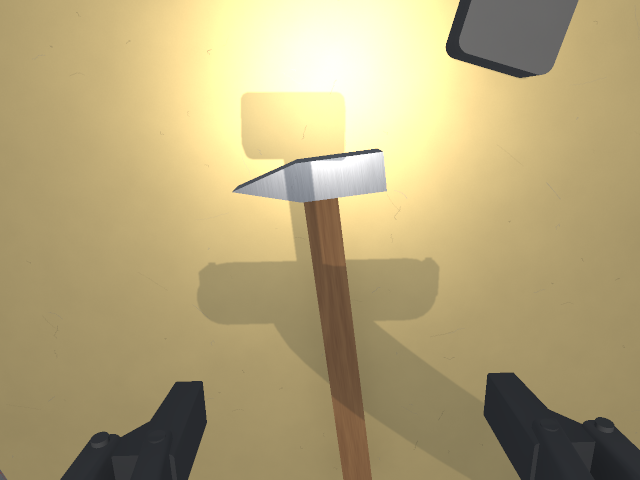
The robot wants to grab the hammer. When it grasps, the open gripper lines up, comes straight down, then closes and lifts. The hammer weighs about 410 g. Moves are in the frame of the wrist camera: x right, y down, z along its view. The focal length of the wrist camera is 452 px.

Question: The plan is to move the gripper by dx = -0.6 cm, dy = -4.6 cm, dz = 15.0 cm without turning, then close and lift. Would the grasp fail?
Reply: No
